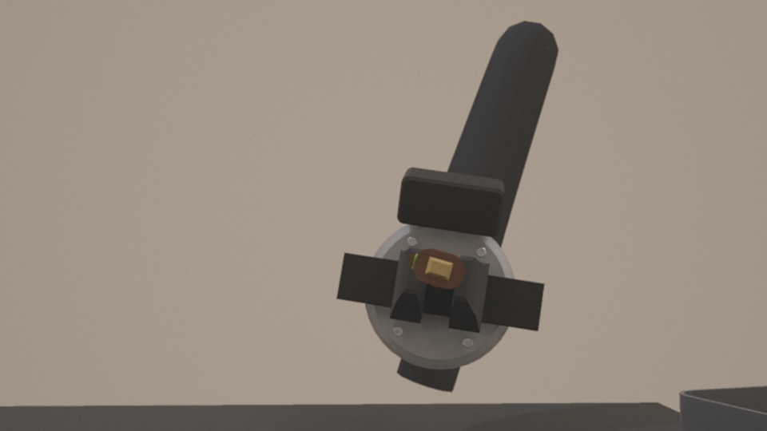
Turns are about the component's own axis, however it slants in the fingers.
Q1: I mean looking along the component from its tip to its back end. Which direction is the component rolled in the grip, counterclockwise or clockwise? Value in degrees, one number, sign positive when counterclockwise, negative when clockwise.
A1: -7
